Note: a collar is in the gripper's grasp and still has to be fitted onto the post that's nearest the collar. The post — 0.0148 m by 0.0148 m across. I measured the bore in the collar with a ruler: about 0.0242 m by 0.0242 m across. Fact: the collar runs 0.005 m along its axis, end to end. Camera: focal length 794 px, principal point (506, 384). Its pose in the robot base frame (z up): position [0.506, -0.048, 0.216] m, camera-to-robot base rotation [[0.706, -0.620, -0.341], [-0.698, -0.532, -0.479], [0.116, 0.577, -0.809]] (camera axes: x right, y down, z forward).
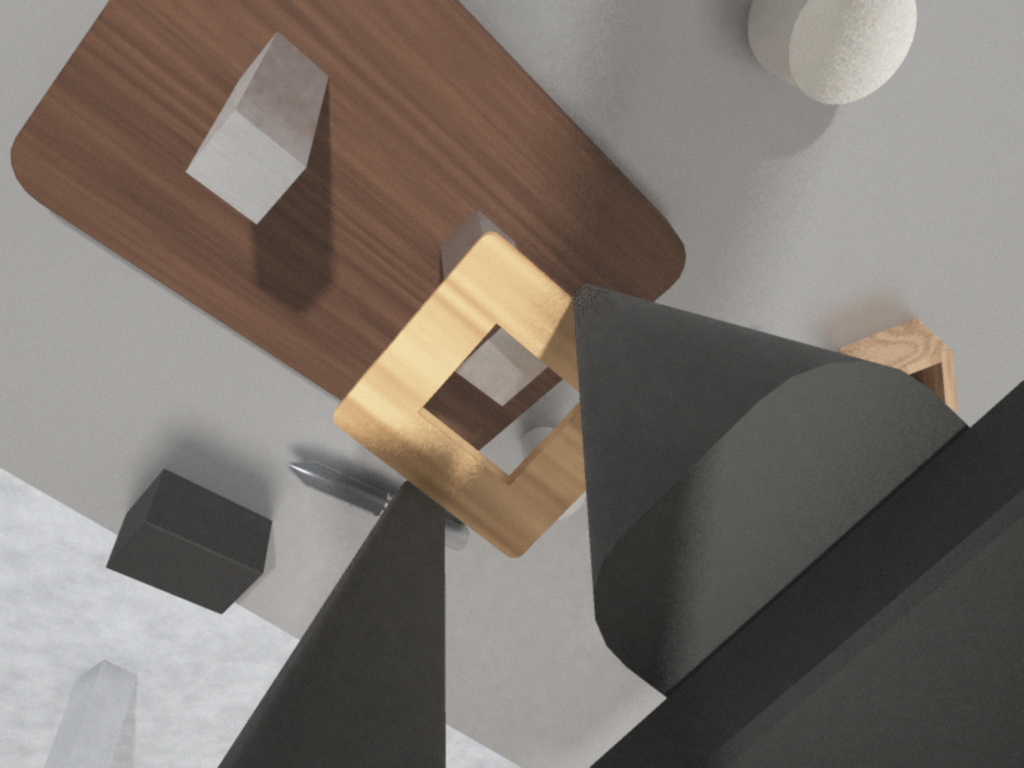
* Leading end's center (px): (503, 398)
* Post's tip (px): (502, 367)
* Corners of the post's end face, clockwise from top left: (454, 370), (502, 326), (550, 364), (502, 406)
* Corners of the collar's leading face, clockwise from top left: (489, 225), (674, 387), (514, 550), (333, 410)
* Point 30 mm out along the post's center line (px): (520, 458)
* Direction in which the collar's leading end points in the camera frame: [0.00, -0.31, 0.95]
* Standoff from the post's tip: 12 mm
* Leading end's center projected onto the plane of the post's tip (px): (496, 366)
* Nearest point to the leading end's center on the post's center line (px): (509, 400)
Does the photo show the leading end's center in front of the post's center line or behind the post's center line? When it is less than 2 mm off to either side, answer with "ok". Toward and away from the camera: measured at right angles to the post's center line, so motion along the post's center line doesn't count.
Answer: ok
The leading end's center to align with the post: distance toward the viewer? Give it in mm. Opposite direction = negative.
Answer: -1
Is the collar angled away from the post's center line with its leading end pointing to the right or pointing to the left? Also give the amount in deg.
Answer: 4 degrees right
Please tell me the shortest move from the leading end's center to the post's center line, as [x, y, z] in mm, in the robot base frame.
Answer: [0.5, -1.2, 0.0]
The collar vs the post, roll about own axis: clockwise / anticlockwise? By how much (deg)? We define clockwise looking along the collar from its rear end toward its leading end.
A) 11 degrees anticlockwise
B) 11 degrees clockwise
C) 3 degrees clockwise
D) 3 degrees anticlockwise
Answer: D
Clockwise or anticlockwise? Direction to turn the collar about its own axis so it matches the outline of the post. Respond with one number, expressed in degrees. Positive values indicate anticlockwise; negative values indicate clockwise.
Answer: -3
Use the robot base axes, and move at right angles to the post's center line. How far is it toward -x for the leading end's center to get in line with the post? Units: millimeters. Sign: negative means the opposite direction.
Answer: 0
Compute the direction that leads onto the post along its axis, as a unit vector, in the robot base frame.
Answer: [0.00, 0.00, -1.00]
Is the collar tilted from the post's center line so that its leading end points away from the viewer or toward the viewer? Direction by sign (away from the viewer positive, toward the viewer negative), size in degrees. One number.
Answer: 18
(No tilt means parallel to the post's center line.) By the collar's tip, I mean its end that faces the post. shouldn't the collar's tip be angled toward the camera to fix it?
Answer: yes
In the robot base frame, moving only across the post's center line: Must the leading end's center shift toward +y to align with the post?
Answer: No
